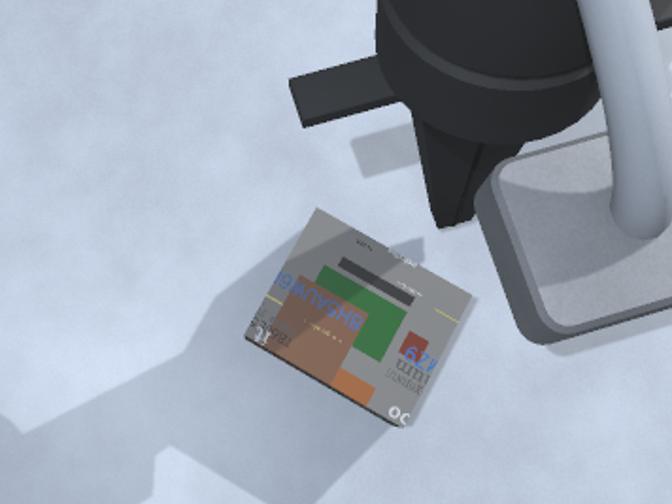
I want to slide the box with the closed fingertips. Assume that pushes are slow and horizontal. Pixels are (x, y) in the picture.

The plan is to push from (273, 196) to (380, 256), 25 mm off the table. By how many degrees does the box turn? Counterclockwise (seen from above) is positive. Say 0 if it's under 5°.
-33

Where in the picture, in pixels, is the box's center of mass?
(354, 317)

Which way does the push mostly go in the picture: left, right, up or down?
right
